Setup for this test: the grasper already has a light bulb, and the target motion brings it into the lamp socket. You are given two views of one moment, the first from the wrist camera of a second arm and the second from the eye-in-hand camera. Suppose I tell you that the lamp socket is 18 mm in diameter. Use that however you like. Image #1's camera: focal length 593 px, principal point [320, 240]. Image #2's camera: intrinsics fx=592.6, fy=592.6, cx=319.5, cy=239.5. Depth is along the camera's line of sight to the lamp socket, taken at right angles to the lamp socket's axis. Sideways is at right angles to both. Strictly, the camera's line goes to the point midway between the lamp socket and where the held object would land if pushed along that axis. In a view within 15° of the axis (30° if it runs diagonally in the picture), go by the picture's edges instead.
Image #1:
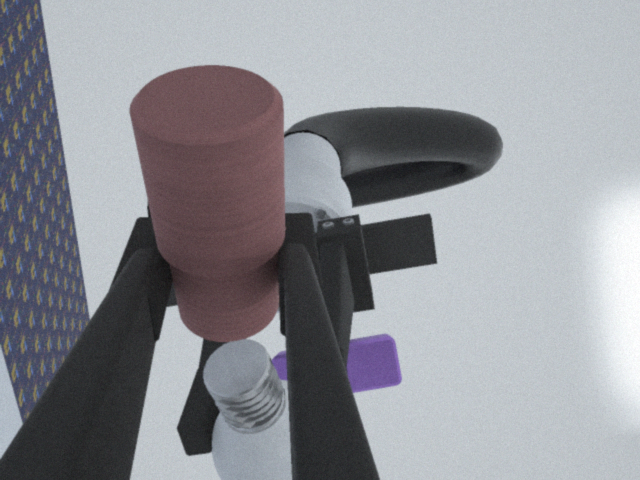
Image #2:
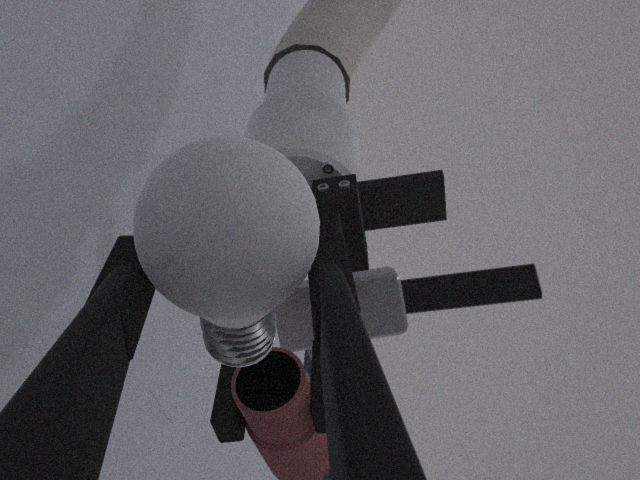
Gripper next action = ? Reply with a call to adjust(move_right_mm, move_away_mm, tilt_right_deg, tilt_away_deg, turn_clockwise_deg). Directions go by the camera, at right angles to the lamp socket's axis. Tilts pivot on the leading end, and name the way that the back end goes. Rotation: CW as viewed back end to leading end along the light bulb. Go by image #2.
adjust(1.4, 2.2, -11, 6, 0)
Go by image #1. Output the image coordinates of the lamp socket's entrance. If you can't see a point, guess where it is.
[229, 302]
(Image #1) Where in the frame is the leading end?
[235, 365]
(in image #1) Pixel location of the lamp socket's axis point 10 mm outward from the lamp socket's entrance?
[232, 333]
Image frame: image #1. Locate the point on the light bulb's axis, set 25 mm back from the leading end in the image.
[262, 419]
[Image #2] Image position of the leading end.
[240, 337]
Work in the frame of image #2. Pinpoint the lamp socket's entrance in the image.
[267, 379]
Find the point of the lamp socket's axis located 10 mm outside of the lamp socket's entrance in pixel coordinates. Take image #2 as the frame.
[258, 360]
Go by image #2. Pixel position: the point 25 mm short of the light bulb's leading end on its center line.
[233, 270]
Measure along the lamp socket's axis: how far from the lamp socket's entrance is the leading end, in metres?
0.025 m
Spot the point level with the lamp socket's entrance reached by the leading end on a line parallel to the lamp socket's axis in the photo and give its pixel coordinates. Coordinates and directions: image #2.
[266, 389]
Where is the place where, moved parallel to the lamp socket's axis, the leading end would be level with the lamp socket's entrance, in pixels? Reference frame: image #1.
[228, 293]
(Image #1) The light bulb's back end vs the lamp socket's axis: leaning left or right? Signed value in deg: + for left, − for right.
-12.3
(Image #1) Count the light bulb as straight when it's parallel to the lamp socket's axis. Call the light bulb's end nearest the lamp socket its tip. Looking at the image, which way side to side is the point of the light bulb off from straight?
Left
